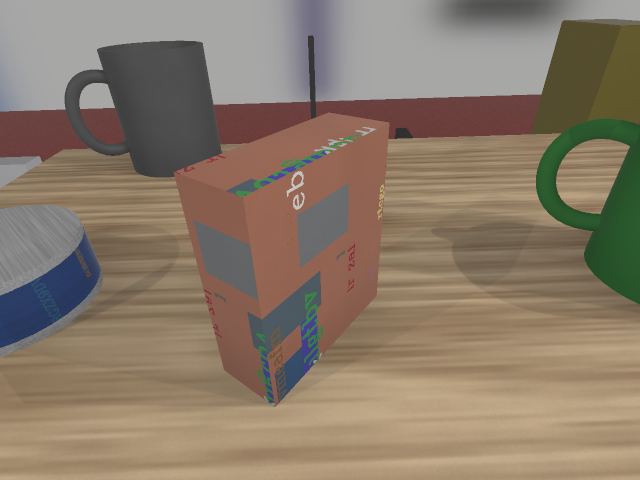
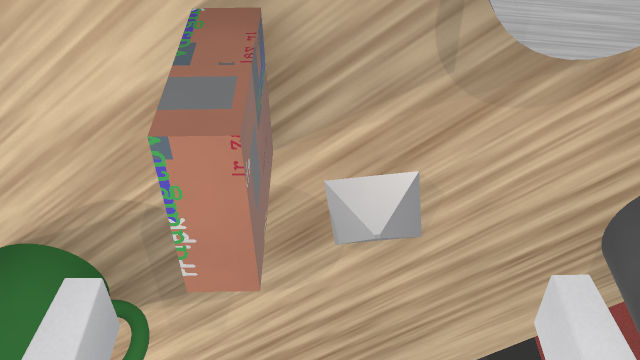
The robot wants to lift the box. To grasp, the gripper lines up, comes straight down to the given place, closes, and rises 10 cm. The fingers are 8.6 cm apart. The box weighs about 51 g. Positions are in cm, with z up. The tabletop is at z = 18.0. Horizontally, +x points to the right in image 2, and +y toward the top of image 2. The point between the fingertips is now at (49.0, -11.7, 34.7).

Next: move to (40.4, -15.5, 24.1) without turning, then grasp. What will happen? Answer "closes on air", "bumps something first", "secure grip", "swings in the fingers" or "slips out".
bumps something first
